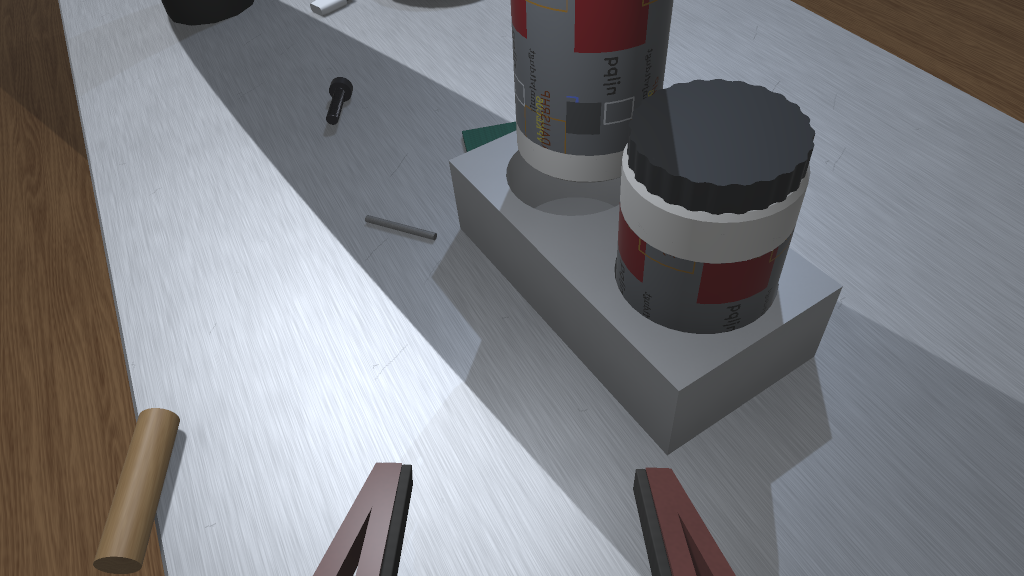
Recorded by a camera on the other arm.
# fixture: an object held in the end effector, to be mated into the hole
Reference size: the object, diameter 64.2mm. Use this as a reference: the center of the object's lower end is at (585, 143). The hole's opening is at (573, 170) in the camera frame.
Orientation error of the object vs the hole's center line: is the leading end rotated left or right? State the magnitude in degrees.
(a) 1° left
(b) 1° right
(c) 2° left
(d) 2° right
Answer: c

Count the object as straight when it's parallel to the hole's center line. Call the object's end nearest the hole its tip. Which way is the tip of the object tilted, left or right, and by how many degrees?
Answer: Left, 2 degrees

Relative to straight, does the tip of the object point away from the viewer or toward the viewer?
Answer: toward

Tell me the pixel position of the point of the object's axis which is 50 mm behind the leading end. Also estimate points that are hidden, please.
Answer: (589, 42)

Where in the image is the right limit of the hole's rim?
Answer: (642, 168)

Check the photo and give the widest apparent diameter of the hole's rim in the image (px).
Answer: 136 px

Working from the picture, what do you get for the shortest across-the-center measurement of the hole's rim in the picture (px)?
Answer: 85 px

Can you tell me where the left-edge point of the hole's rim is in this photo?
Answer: (506, 171)

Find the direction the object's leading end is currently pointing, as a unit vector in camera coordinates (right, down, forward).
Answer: [0.04, 0.70, 0.72]

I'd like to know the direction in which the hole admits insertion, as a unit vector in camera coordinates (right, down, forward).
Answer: [0.07, 0.67, 0.74]

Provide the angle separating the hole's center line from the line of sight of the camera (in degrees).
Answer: 52°

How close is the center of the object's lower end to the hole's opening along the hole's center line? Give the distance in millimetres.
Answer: 15.0 mm

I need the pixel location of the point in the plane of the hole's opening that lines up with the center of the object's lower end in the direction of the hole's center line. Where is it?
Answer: (585, 168)

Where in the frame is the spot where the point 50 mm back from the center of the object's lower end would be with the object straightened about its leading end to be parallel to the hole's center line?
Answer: (586, 44)

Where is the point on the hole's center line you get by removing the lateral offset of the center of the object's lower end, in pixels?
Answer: (573, 144)
